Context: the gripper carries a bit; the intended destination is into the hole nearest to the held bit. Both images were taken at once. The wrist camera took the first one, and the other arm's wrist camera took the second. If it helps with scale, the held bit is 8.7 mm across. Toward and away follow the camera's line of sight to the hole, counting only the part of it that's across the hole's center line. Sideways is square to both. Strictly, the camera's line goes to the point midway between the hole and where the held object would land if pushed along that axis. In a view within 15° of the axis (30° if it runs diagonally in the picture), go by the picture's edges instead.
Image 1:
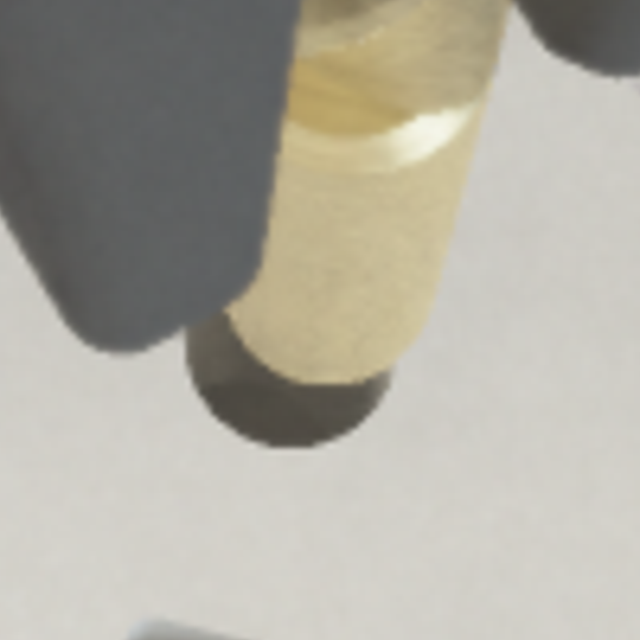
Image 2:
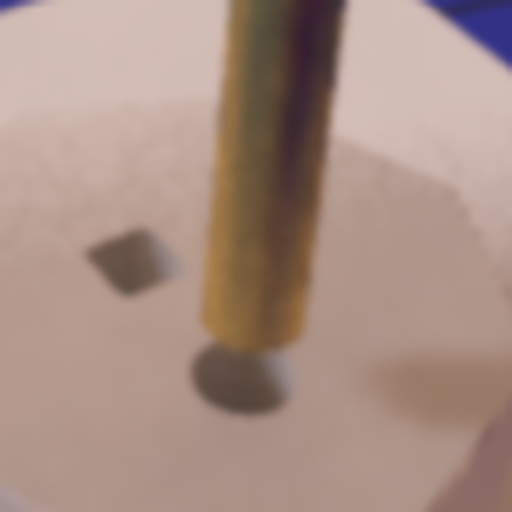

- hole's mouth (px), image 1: (291, 342)
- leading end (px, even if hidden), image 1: (330, 281)
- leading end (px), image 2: (251, 328)
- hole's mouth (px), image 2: (243, 376)
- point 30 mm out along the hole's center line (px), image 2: (288, 100)
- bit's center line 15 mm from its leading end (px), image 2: (268, 174)
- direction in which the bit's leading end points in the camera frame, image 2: [-0.01, 0.82, 0.57]
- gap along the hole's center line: 6.8 mm
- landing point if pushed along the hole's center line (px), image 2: (242, 384)
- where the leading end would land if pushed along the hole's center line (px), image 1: (310, 329)

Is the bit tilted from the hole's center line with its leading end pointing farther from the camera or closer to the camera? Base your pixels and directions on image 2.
closer

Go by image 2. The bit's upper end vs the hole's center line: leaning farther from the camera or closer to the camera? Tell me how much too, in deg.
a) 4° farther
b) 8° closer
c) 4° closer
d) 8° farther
d

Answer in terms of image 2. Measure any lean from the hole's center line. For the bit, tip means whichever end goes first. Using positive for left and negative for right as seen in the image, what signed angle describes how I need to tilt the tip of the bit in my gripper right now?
2°

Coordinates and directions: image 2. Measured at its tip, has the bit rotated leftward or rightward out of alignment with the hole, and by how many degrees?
Rightward, 2°

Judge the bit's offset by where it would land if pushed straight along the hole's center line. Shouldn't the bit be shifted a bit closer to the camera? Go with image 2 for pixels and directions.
No

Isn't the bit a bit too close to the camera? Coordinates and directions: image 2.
Yes
